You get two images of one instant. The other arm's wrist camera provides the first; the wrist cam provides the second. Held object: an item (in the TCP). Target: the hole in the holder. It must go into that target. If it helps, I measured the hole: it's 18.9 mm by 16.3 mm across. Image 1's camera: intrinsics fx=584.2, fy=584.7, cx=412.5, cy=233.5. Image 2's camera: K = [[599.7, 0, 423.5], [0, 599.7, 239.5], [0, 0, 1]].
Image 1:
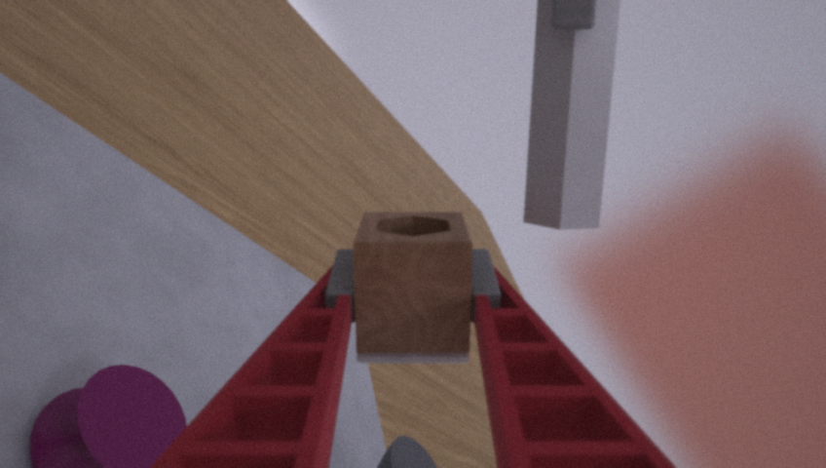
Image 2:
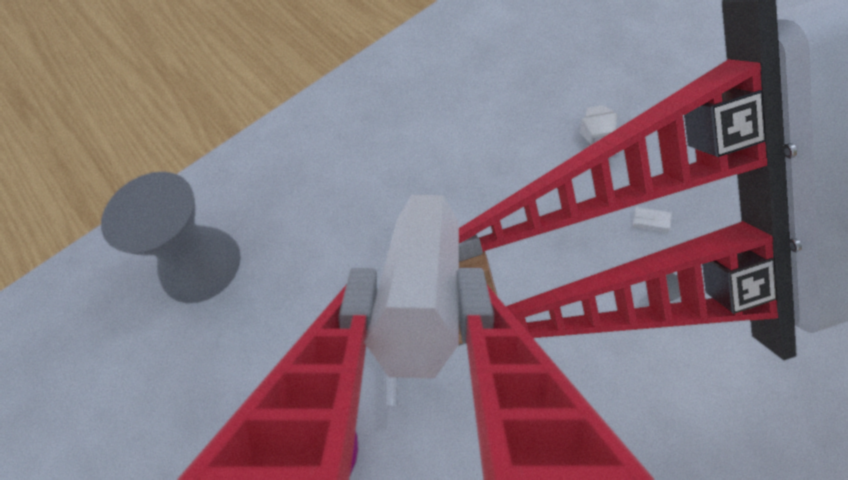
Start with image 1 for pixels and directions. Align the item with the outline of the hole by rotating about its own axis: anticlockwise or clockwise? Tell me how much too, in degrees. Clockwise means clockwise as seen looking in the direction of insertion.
Anticlockwise, 16 deg
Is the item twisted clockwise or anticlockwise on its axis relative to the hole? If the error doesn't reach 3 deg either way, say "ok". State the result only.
Clockwise
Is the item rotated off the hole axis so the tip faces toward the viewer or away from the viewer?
Toward
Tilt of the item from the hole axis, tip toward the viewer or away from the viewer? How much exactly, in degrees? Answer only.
Toward, 2 deg
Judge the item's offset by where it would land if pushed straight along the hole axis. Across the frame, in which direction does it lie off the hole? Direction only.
right
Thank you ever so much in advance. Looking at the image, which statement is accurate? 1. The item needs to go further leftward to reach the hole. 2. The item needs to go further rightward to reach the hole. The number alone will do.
1
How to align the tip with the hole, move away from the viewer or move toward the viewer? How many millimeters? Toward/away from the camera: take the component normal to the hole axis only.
Toward, 4.6 mm
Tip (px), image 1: (561, 221)
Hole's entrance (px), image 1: (413, 225)
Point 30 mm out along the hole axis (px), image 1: (413, 87)
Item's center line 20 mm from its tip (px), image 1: (568, 130)
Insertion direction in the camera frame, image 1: [0.00, 0.96, 0.27]
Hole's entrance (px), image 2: (456, 312)
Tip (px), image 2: (427, 220)
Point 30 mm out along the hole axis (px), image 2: (461, 367)
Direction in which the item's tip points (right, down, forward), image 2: [0.05, -0.38, 0.92]
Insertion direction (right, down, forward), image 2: [0.01, -0.39, 0.92]
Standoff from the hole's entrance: 0.9 mm
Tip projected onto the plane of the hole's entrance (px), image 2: (427, 219)
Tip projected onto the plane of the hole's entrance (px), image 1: (561, 224)
